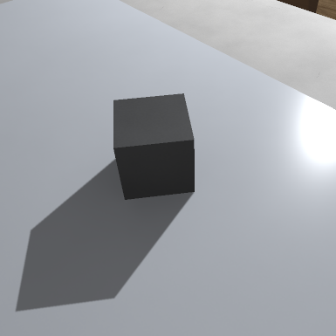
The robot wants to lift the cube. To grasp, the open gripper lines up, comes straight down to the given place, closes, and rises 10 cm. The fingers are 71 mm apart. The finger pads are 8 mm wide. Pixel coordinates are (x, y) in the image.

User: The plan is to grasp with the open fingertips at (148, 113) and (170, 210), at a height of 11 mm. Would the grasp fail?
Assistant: No
